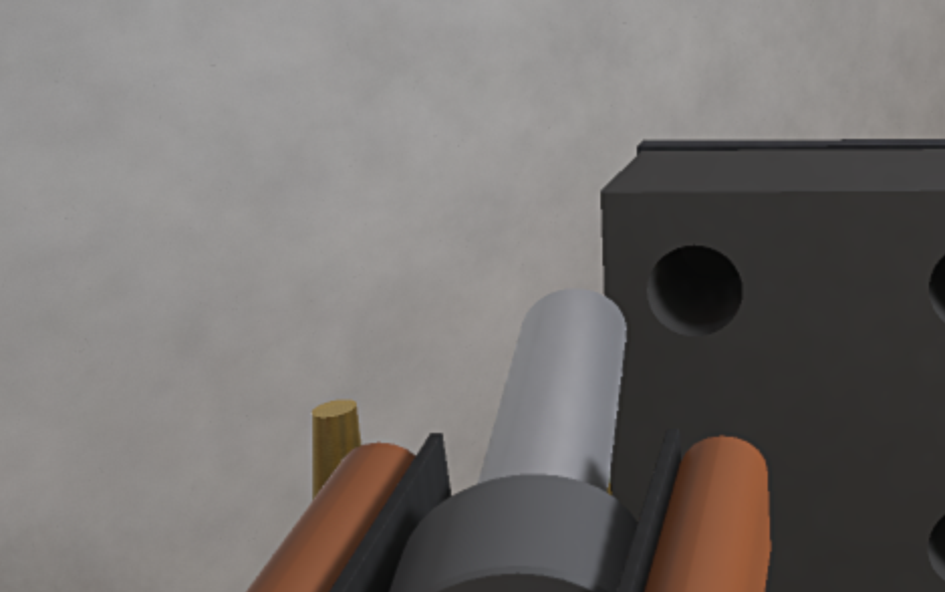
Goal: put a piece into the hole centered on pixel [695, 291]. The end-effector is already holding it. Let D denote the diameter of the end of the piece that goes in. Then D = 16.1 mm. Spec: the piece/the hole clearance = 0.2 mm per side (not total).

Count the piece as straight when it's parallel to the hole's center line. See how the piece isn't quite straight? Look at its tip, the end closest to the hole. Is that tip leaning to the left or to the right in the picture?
Left
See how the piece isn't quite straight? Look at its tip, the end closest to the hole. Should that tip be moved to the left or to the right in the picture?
Right
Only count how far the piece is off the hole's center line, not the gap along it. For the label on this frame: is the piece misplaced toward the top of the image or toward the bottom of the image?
Bottom
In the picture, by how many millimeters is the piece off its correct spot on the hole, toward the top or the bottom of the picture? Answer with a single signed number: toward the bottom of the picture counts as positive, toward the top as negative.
+1.1 mm
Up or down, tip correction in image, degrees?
Down 12°
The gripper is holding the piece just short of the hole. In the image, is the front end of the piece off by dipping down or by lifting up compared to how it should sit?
up
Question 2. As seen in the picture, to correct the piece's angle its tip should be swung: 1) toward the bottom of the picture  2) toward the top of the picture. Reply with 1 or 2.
1
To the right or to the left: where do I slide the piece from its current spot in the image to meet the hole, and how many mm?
To the right, 17.2 mm
